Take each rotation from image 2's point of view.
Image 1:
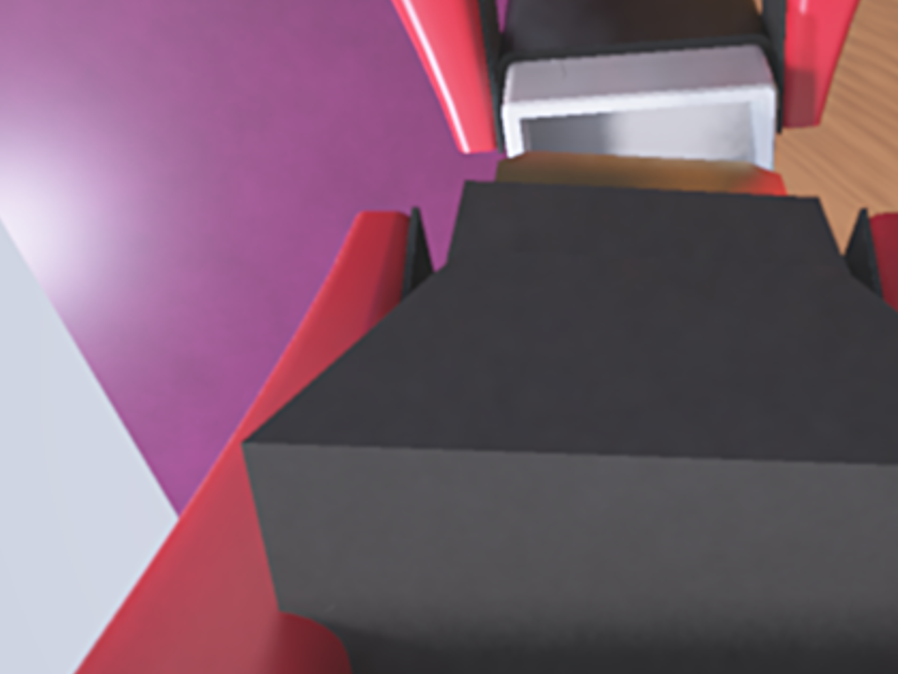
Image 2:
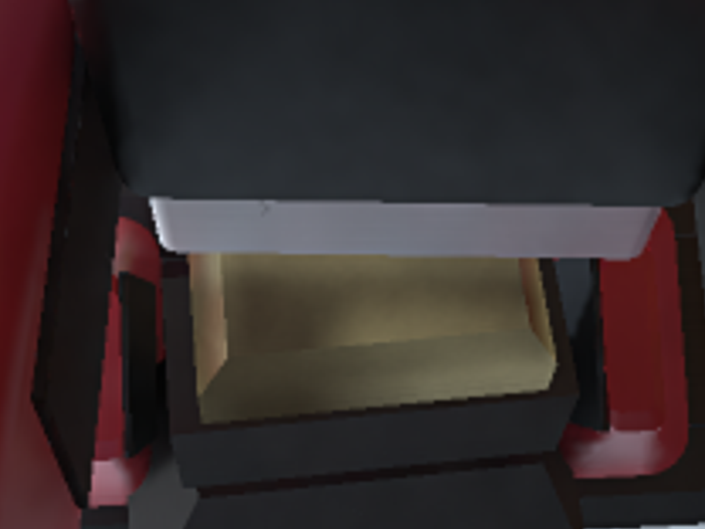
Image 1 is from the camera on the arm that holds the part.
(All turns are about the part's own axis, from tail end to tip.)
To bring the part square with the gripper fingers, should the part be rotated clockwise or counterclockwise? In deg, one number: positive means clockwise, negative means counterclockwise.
+3

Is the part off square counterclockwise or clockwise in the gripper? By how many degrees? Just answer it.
3° counterclockwise
